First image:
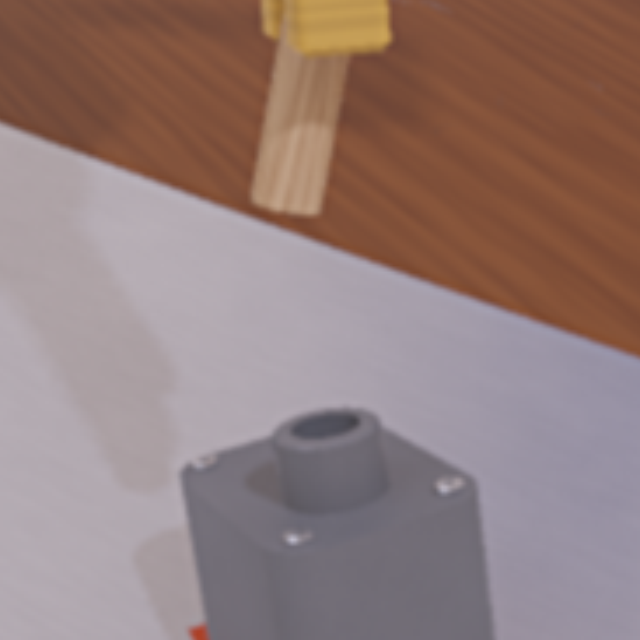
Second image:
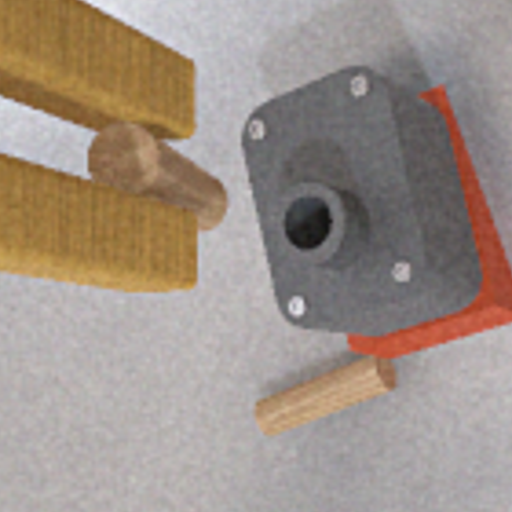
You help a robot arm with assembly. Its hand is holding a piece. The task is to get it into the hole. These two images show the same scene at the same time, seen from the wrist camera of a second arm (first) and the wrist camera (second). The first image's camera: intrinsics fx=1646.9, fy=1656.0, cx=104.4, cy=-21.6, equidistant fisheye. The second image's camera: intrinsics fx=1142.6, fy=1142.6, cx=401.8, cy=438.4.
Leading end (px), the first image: (285, 205)
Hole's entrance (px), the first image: (325, 426)
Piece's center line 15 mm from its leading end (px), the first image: (302, 109)
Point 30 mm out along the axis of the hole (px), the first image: (297, 246)
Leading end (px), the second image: (198, 202)
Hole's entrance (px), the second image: (307, 222)
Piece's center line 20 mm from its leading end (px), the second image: (164, 183)
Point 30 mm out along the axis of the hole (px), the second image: (226, 199)
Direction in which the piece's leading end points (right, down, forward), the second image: [0.10, -0.05, 0.99]
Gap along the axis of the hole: 37 mm
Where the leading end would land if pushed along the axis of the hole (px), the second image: (303, 230)
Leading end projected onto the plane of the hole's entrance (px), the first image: (320, 430)

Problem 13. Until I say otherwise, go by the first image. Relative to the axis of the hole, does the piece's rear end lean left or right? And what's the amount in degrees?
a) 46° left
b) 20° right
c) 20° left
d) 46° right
b

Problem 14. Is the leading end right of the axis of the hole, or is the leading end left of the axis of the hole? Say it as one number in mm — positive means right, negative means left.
-1

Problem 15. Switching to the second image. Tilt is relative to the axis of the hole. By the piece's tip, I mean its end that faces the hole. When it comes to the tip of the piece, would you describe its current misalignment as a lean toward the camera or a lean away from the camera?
Away

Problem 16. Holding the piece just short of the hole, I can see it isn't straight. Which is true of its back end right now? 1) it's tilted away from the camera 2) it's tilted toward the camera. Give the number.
2
